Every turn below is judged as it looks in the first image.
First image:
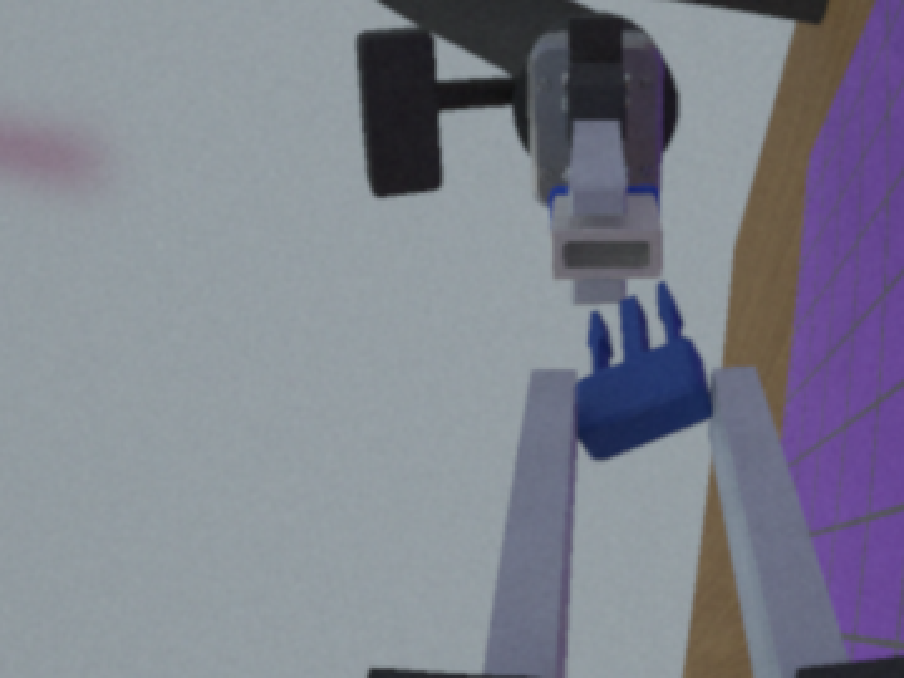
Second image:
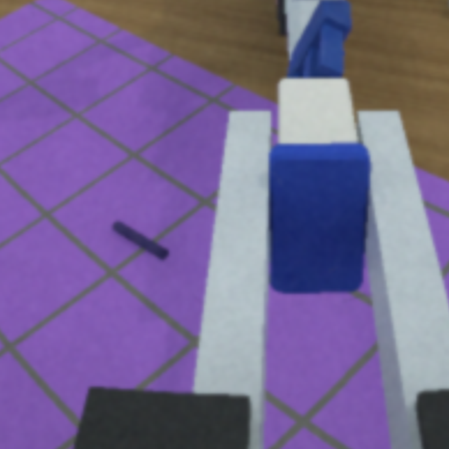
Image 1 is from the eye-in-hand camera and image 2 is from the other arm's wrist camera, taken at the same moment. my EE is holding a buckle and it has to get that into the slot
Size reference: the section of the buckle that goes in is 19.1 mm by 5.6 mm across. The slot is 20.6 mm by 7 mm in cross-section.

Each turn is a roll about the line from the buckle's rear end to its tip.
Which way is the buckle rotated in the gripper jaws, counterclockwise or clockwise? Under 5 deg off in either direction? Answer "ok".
counterclockwise
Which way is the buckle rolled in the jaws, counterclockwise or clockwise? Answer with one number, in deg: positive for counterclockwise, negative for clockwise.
25
